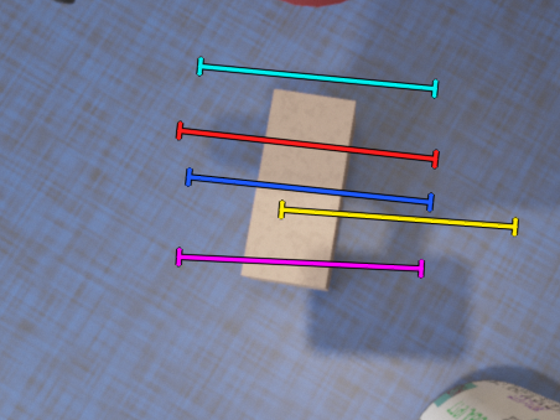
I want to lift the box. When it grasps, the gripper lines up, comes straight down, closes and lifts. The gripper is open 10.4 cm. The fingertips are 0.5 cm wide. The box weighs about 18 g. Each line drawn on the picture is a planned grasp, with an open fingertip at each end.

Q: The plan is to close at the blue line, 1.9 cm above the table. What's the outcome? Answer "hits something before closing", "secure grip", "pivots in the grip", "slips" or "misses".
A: secure grip
